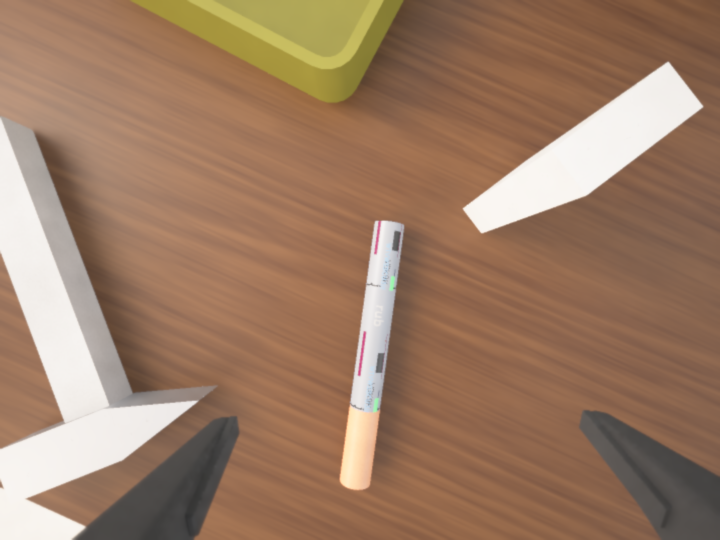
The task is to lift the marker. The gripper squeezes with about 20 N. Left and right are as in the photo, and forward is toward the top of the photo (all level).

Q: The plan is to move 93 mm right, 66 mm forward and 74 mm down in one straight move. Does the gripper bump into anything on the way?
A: Yes.
